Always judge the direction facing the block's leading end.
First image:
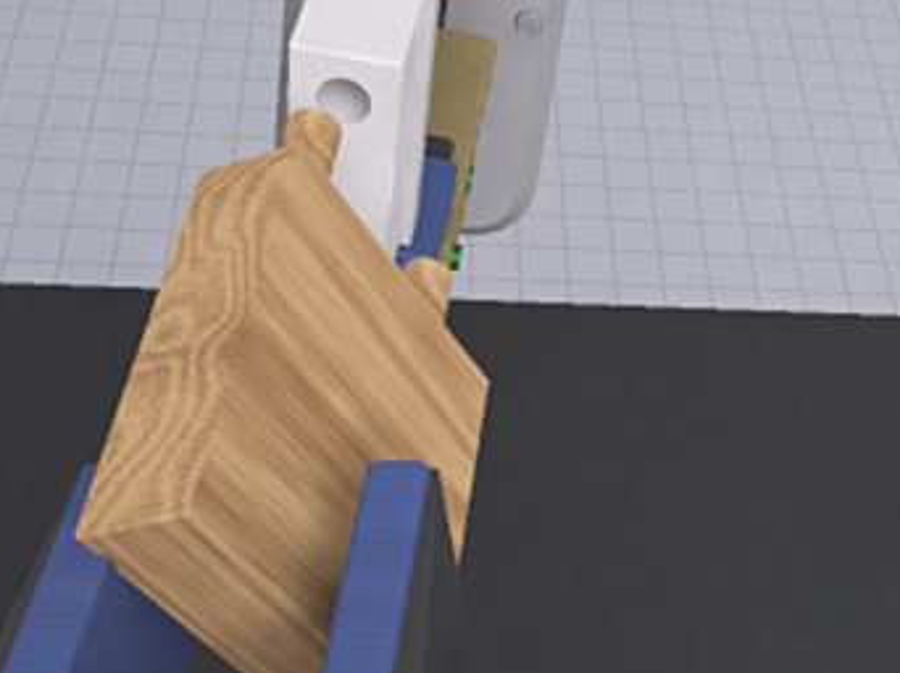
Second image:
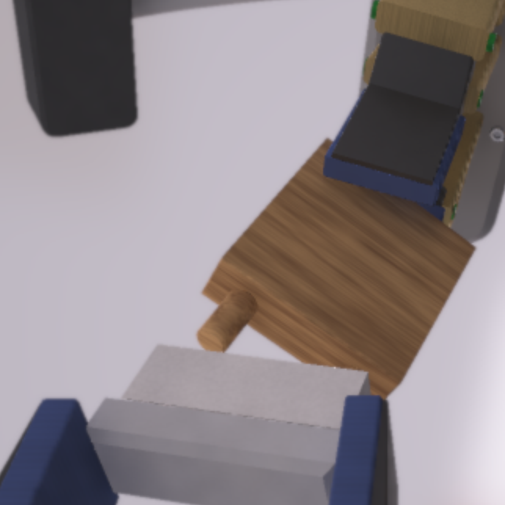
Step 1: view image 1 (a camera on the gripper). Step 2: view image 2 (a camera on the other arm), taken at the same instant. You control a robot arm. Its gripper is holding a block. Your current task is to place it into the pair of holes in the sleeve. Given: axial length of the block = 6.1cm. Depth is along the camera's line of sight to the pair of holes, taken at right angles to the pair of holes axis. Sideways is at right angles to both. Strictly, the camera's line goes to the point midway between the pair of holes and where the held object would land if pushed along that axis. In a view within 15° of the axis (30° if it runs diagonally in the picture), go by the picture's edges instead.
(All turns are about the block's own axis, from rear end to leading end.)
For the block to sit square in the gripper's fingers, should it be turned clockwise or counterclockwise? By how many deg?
21° counterclockwise

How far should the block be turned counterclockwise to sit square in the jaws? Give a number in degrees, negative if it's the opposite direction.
21
